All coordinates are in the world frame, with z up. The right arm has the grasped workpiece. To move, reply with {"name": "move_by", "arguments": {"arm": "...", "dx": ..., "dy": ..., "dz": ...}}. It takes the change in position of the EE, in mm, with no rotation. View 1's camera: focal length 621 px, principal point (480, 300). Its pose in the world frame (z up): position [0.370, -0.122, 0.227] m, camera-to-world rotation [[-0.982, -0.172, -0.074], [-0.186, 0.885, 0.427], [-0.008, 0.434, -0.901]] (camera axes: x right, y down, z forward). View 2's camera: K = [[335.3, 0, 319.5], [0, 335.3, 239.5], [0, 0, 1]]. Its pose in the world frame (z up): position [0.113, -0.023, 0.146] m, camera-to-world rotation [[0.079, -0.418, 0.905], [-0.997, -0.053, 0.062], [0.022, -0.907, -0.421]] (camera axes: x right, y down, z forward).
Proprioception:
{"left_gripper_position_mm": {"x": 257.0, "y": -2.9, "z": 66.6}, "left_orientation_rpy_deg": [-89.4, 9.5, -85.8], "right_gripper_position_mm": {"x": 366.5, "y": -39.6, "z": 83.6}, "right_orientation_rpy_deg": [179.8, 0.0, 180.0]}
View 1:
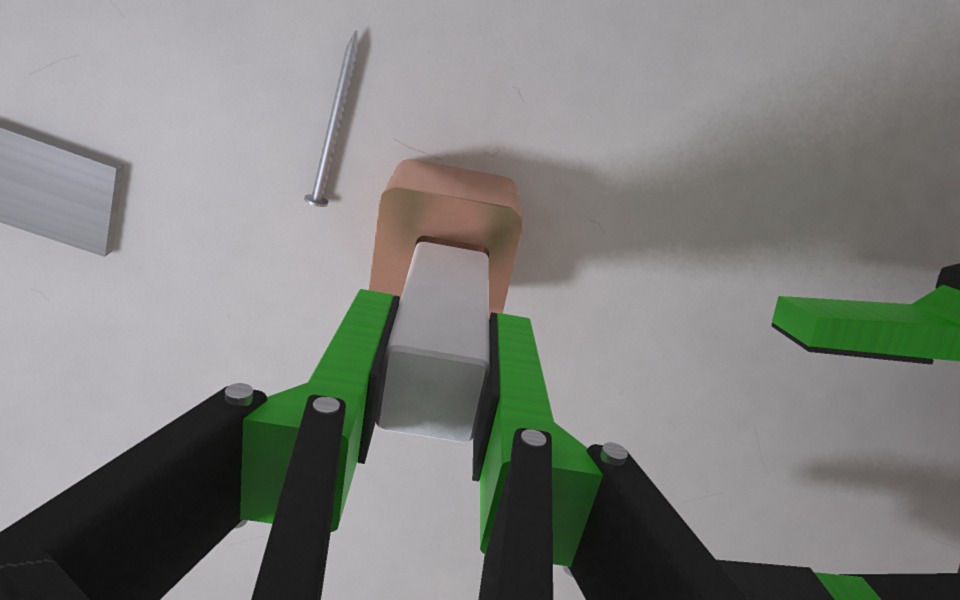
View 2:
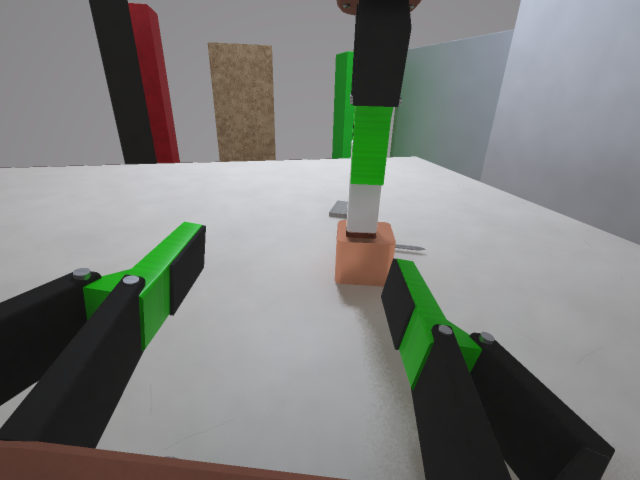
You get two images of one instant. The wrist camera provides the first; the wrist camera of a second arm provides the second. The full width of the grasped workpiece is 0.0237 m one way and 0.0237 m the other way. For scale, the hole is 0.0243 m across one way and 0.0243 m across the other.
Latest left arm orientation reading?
[-89.4, 9.5, -85.8]
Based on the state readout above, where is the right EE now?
{"x": 366.5, "y": -39.6, "z": 83.6}
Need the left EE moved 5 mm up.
{"name": "move_by", "arguments": {"arm": "left", "dx": 0.0, "dy": 0.0, "dz": 5.0}}
